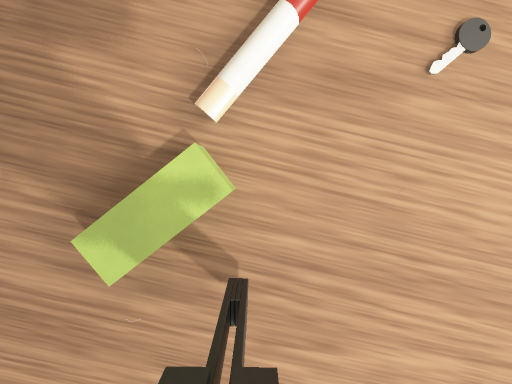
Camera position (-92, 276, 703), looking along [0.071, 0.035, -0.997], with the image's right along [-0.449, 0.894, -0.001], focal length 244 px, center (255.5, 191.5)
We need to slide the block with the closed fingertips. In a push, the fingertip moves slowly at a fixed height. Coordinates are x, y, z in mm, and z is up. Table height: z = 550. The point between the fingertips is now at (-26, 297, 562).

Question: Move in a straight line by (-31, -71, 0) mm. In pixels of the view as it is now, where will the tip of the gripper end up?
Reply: (152, 189)

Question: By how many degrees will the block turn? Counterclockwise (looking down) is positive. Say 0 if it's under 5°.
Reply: 39
